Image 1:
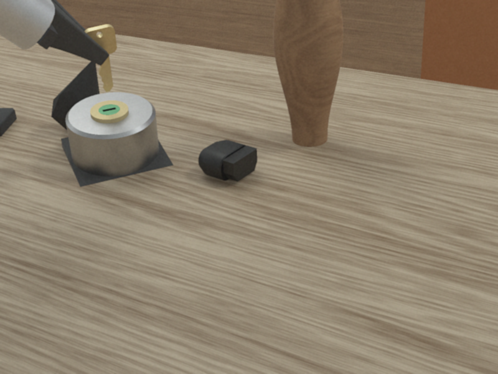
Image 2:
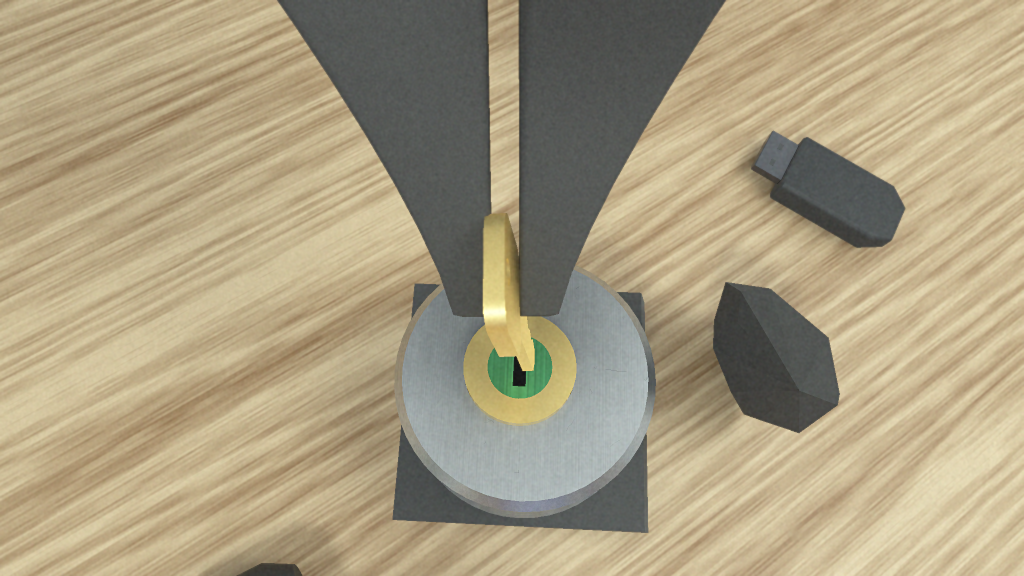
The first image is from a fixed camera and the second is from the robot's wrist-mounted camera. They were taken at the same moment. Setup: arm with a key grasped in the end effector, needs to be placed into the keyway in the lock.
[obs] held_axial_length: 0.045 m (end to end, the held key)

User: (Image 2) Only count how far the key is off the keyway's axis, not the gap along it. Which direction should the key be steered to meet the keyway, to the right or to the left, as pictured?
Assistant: It should be steered to the left.

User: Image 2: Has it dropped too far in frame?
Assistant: Yes

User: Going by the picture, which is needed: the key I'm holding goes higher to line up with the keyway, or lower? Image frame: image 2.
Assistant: higher

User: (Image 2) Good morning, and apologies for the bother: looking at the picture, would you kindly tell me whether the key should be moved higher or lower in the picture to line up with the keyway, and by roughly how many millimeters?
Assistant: Higher, by 0.9 mm

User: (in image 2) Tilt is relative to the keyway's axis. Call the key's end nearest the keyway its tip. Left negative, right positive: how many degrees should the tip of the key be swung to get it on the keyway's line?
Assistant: -8°

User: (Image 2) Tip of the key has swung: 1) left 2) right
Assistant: 2

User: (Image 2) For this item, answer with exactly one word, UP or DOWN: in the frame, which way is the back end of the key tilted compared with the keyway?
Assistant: UP

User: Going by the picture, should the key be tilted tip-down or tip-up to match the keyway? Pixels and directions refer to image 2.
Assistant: tip-up

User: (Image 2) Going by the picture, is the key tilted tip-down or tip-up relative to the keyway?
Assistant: tip-down

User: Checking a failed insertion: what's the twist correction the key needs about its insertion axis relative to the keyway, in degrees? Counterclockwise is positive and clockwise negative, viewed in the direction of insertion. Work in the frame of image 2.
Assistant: -3°

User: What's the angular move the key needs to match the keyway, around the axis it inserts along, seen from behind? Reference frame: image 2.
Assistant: 3 degrees clockwise
